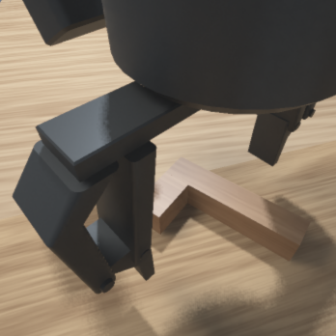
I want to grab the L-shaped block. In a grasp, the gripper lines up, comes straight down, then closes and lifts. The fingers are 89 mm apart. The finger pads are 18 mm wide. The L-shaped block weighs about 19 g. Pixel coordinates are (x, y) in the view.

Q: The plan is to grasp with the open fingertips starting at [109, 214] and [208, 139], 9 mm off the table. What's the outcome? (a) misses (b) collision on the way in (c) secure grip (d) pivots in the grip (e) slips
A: e
